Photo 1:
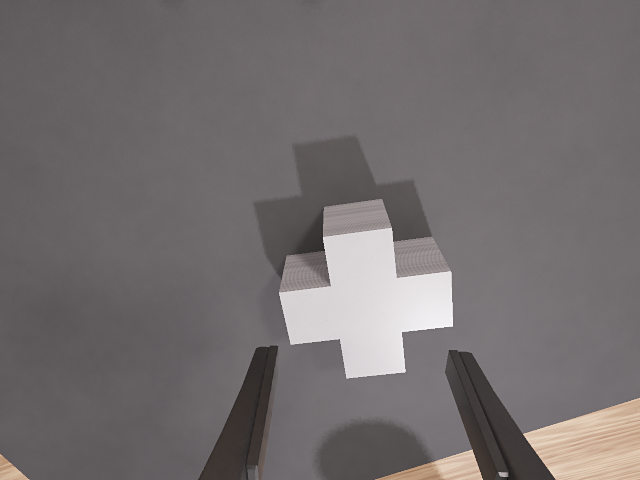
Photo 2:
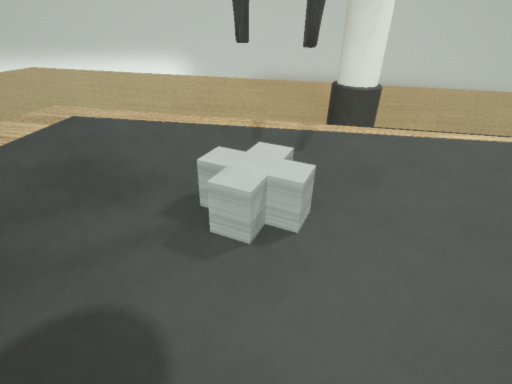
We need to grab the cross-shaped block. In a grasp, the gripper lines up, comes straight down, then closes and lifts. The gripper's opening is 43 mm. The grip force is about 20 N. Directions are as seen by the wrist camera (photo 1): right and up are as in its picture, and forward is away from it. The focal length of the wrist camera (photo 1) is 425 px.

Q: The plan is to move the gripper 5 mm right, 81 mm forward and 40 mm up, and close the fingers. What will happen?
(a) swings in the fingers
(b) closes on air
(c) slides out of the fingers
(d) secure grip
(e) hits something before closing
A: d

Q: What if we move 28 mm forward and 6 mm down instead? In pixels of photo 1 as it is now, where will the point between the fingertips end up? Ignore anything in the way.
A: (353, 351)

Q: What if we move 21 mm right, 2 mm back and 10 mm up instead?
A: (446, 320)

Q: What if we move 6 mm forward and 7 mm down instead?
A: (359, 376)

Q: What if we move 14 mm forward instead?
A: (357, 345)

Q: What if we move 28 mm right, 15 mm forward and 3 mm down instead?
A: (454, 352)

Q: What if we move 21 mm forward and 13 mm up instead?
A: (355, 296)

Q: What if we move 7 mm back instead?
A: (365, 367)
